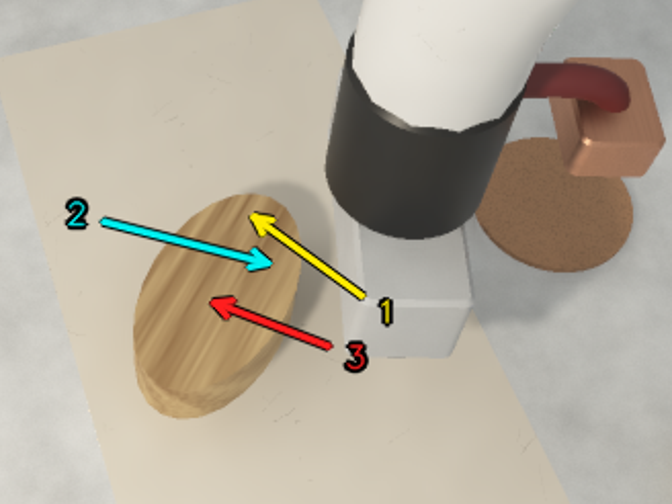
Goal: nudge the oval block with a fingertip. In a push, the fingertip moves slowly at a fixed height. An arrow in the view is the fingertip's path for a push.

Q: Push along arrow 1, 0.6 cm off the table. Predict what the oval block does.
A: It slides, and turns counterclockwise by about 30° (seen from above).
